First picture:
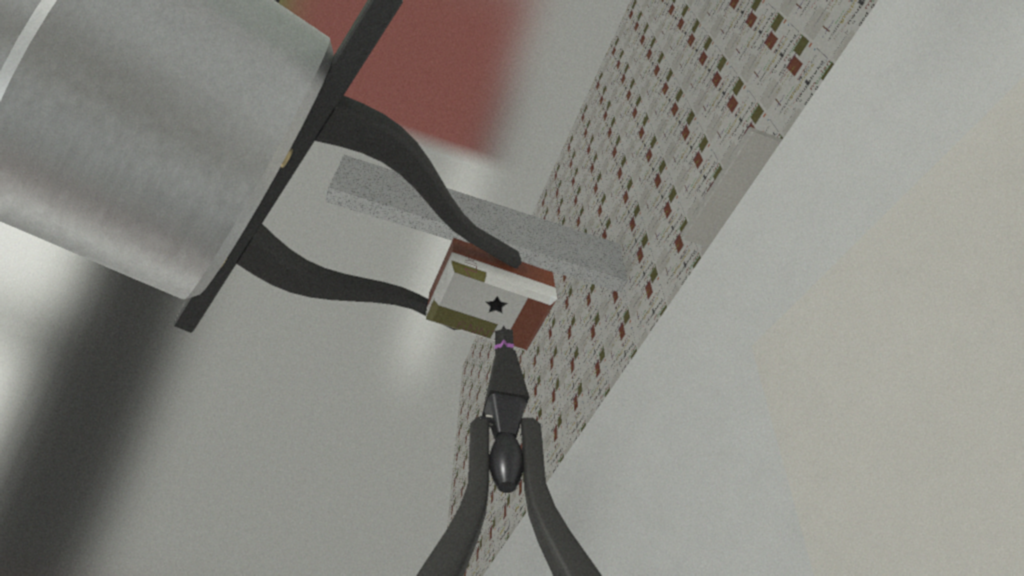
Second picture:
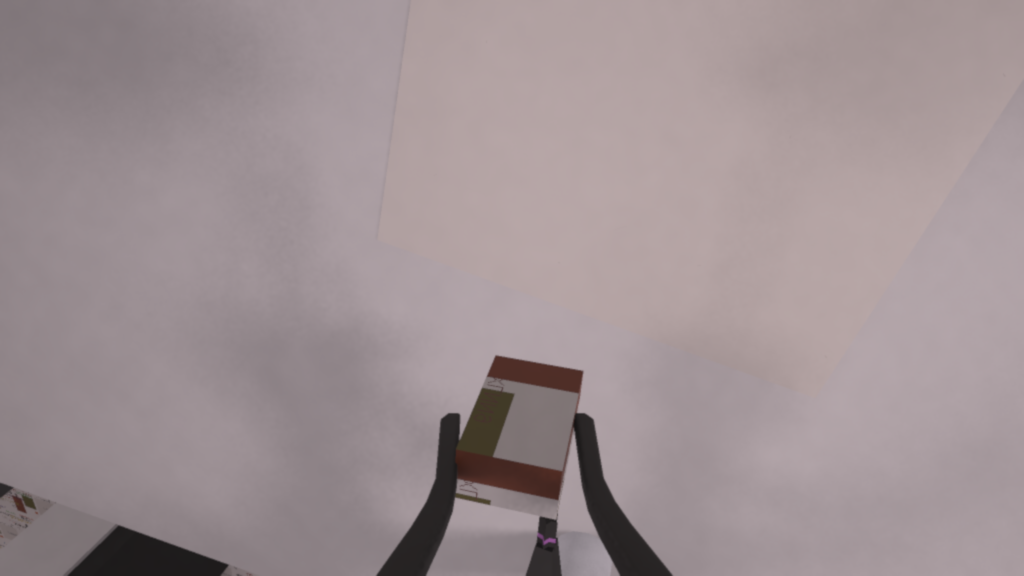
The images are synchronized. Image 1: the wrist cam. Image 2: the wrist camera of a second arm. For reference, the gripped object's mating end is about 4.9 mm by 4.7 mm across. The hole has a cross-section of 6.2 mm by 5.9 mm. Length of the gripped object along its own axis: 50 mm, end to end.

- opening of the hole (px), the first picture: (496, 305)
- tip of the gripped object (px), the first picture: (504, 332)
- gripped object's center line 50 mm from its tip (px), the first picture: (506, 485)
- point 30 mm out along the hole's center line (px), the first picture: (497, 374)
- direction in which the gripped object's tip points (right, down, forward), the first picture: [-0.02, -0.58, 0.81]
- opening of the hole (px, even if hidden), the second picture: (534, 459)
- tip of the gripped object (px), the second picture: (549, 517)
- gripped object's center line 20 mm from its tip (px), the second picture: (543, 568)
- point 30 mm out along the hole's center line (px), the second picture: (526, 542)
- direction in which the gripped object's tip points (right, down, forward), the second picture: [0.06, -0.86, -0.50]
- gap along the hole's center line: 18.5 mm
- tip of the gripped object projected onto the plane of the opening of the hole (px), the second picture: (555, 464)
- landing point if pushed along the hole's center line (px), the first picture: (502, 292)
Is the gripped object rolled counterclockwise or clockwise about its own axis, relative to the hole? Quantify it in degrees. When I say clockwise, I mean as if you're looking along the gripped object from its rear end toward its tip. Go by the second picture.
counterclockwise, 10°
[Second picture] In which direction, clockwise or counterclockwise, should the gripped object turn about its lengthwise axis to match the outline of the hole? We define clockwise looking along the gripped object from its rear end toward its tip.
clockwise
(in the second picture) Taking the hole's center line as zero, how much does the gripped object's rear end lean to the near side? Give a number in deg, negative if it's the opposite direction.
0
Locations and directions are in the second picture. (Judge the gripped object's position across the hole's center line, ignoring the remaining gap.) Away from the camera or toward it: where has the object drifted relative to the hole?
Toward it
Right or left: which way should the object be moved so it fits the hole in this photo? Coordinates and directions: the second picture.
left
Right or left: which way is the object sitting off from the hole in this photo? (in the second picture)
right
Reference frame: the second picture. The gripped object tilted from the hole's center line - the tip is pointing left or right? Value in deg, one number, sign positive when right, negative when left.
0
